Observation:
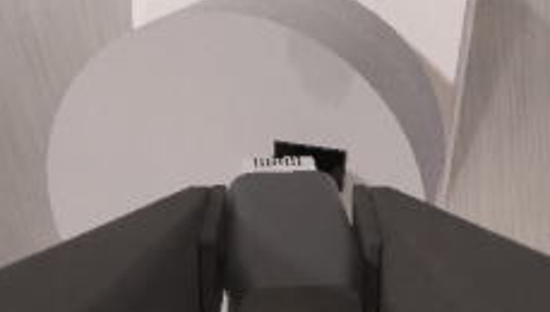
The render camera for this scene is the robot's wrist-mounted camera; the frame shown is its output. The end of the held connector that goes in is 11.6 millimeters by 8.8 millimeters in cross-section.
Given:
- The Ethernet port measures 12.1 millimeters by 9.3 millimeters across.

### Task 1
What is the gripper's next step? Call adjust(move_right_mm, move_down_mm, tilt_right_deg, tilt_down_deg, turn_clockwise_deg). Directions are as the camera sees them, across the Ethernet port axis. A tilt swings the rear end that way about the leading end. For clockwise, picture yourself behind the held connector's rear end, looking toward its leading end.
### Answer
adjust(3.5, 0.9, -19, 0, 4)
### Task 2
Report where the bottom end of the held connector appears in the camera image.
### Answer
[276, 176]
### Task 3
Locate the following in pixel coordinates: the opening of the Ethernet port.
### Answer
[308, 166]
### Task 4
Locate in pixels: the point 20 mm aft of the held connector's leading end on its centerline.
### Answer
[284, 227]
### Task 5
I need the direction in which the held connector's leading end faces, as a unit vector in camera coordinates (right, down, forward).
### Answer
[-0.07, -0.42, 0.91]
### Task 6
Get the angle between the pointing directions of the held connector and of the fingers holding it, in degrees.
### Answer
5
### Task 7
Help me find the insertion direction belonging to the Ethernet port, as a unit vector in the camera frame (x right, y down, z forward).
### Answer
[0.26, -0.41, 0.88]
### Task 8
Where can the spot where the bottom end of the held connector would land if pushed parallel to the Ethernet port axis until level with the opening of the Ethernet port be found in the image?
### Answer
[289, 160]
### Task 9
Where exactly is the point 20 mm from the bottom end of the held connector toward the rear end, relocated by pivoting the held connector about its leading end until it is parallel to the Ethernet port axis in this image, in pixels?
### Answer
[238, 226]
